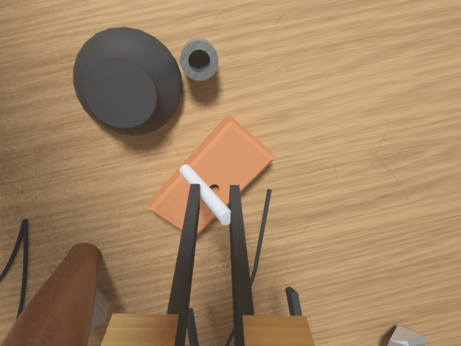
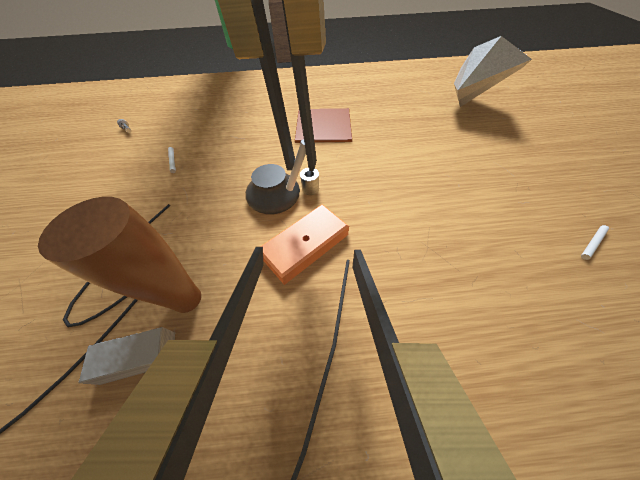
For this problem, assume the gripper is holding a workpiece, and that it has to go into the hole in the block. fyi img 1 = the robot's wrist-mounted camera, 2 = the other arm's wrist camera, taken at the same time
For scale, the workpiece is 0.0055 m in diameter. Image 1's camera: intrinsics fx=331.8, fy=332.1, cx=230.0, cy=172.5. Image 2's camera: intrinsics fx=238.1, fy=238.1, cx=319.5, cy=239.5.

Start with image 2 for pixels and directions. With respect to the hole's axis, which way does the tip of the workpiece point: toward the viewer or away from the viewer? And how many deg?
6 degrees away
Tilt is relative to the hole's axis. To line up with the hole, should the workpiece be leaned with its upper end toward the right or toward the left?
Its upper end should be leaned toward the left.
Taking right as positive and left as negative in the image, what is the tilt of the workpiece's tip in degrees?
-20°
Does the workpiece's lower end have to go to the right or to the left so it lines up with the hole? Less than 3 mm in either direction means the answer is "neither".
Right
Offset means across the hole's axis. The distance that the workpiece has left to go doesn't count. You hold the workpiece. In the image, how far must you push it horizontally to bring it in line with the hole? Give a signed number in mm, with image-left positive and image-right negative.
-7 mm
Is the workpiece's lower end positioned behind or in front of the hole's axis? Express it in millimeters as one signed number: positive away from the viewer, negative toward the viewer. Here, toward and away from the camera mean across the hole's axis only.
29
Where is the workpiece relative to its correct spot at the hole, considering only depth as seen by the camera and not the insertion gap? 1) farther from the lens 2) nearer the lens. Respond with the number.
1
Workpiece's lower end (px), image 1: [185, 169]
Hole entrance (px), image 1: [214, 189]
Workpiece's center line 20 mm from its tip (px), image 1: [202, 189]
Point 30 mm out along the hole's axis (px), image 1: [217, 219]
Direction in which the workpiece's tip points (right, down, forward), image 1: [-0.45, -0.40, 0.80]
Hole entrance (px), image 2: [306, 238]
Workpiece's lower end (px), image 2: [289, 188]
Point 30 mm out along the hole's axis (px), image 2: [302, 214]
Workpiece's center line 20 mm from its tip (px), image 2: [296, 169]
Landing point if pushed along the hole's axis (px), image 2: [293, 212]
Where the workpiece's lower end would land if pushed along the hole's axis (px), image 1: [186, 146]
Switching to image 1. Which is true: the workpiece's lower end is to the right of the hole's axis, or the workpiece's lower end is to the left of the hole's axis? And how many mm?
14 mm left
